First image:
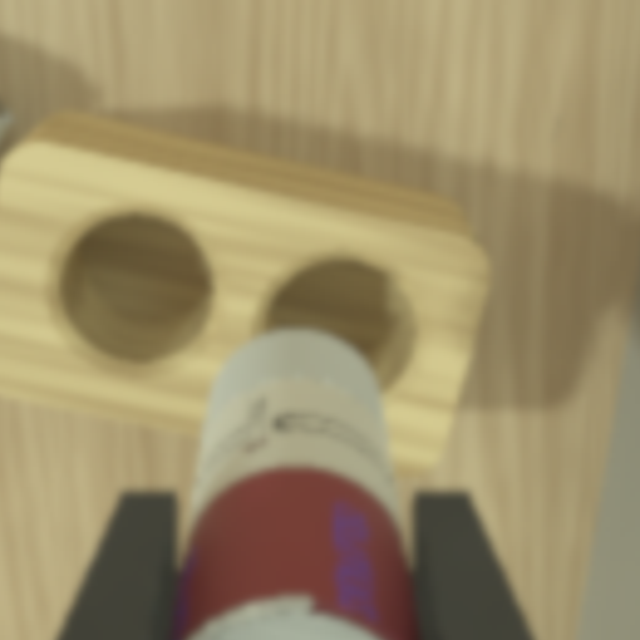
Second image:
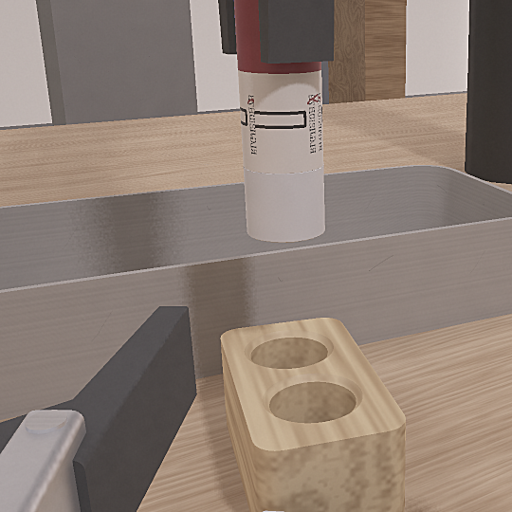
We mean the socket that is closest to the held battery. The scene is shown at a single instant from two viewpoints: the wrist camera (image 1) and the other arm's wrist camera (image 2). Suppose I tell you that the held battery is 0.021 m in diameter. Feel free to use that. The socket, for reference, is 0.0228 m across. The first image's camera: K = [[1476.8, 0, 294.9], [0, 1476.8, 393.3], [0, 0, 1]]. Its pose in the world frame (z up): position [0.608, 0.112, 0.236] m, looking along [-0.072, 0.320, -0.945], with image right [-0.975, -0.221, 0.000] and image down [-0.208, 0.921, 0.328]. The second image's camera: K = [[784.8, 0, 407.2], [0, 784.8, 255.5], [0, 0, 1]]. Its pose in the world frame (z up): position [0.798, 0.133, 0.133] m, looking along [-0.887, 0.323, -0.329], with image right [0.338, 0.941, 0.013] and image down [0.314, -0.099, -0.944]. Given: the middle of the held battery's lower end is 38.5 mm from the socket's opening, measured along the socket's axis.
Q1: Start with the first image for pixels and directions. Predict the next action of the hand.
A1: Shift the held battery 6.5 mm right and 2.7 mm to the far side. Then slide it straight in.
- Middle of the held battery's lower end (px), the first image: (295, 411)
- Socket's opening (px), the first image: (340, 337)
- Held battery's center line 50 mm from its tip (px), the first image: (295, 603)
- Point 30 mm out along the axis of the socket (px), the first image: (347, 406)
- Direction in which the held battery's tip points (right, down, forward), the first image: [0.00, -0.33, 0.94]
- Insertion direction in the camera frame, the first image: [0.00, -0.33, 0.94]
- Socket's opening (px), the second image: (289, 348)
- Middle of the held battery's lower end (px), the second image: (286, 231)
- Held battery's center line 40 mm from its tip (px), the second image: (280, 81)
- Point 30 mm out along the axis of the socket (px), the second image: (285, 252)
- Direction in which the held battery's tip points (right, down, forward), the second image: [-0.01, 0.94, 0.33]
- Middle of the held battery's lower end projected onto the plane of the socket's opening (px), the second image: (291, 358)
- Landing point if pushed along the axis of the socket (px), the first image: (295, 321)
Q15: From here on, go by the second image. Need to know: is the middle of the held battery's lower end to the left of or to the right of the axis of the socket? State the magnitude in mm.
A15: Right, 0.5 mm
